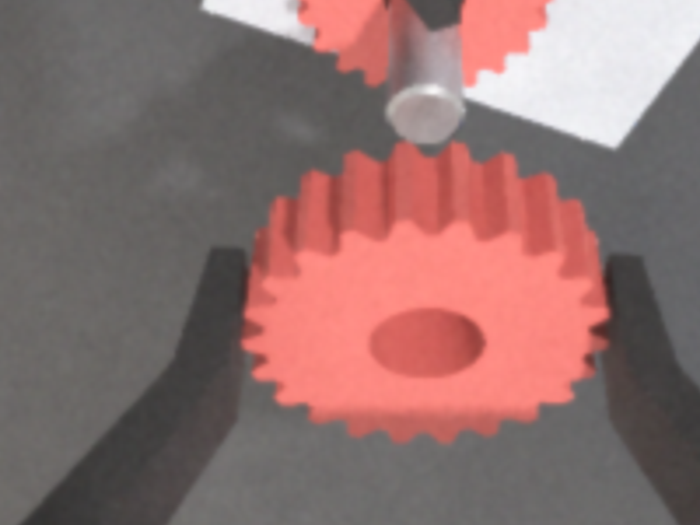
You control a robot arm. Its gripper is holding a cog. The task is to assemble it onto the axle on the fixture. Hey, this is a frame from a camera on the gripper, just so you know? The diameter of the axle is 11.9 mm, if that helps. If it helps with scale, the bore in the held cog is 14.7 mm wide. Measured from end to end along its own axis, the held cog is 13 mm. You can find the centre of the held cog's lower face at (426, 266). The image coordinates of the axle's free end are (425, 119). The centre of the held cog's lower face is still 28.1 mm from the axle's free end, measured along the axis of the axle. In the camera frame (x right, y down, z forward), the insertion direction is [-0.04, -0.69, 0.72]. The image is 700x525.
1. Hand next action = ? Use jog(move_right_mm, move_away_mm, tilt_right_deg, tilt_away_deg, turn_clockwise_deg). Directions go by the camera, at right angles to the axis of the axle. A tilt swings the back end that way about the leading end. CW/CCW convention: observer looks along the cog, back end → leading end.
jog(0.1, -1.1, 0, 0, 0)
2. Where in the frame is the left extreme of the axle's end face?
(392, 119)
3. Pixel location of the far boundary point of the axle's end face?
(425, 143)
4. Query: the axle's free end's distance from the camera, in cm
16.6 cm
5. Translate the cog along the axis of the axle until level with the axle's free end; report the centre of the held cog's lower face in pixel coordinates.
(424, 124)
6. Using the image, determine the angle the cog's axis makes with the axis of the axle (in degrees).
0
